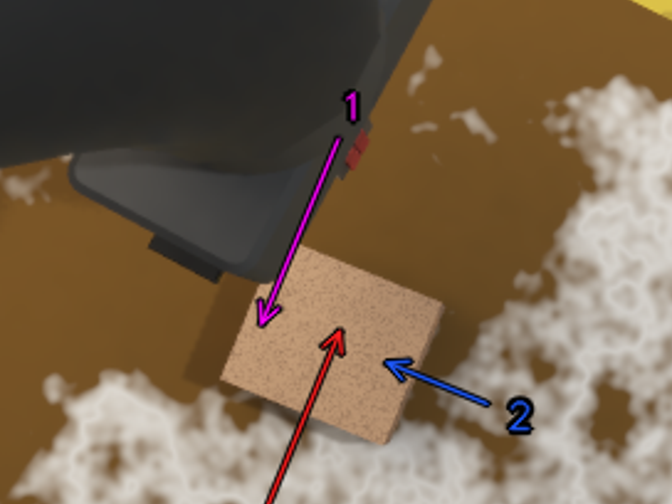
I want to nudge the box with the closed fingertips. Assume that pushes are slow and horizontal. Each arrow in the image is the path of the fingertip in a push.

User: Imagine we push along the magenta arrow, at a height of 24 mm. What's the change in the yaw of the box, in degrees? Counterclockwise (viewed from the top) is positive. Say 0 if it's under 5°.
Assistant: 40
